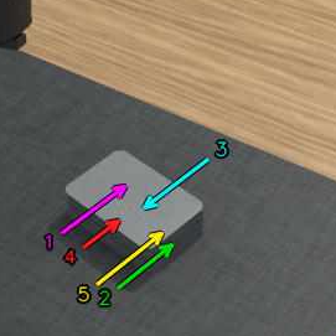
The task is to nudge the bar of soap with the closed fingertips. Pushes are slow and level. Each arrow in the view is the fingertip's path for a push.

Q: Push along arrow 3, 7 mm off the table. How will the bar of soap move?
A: It slides along with almost no turn.
